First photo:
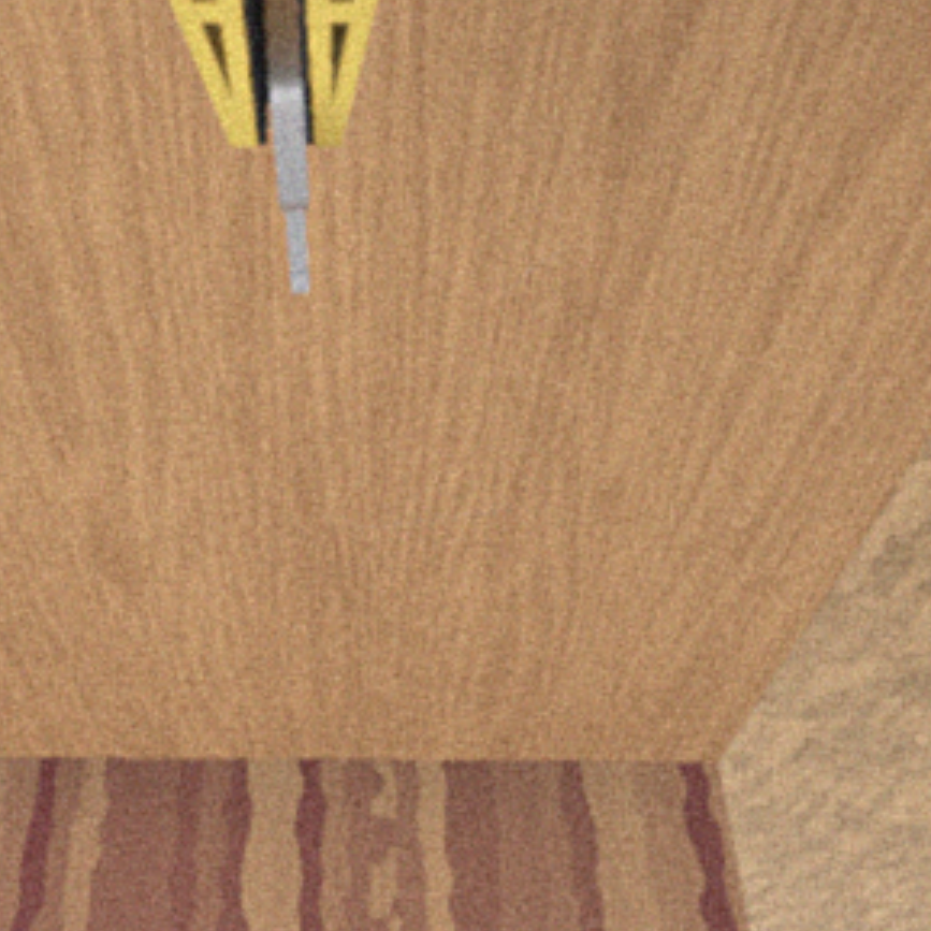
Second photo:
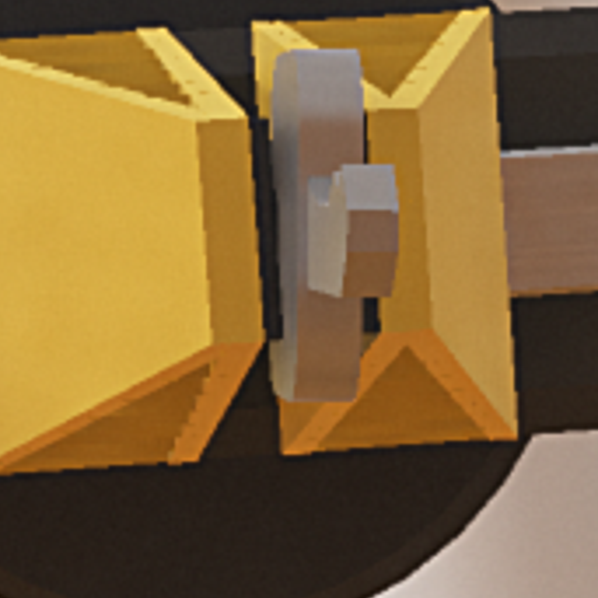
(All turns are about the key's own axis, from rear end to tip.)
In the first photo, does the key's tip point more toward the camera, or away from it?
Away
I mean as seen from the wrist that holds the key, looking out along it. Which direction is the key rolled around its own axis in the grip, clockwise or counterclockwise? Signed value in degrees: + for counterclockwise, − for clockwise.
+4
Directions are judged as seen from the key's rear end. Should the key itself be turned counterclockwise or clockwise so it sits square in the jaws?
Clockwise
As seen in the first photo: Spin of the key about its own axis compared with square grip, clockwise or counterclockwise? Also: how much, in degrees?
Counterclockwise, 4°
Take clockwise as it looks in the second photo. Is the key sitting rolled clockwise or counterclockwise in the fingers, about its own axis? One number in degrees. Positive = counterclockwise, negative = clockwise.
-4
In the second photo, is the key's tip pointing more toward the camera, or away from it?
Toward
